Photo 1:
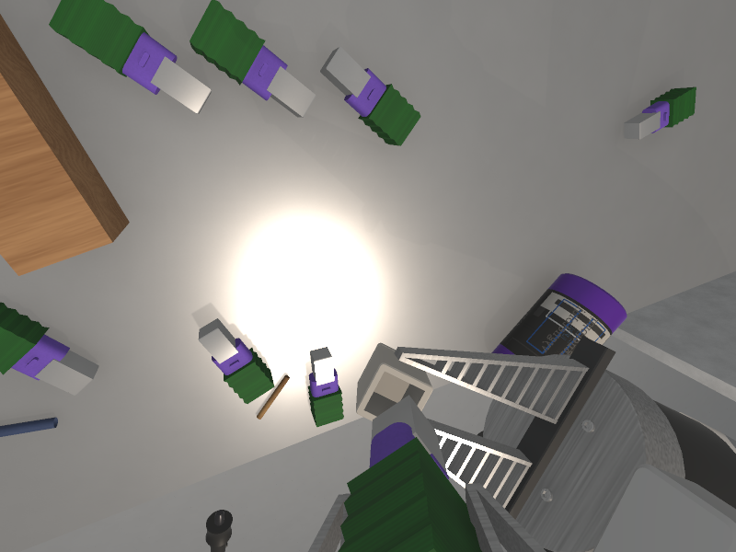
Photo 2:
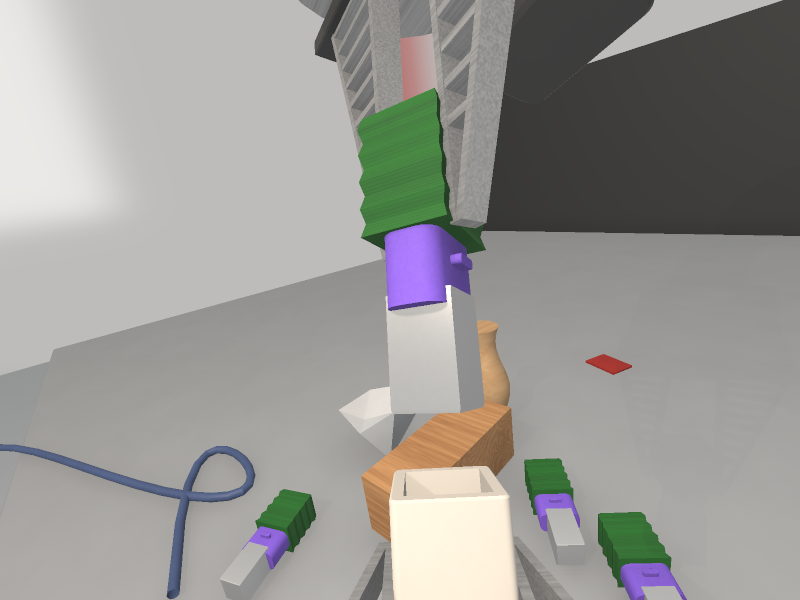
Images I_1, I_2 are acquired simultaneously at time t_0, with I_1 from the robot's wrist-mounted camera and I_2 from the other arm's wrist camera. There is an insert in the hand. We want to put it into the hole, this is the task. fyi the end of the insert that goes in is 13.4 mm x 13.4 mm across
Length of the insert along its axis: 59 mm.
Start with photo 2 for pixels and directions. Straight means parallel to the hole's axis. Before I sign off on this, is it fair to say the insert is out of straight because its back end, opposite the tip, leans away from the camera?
Yes
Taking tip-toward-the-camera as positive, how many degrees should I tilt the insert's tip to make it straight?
-2.8 degrees
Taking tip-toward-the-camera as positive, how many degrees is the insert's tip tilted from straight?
2.8 degrees
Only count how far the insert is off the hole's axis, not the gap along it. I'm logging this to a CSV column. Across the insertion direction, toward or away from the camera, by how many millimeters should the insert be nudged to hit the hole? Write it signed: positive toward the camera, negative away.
-2
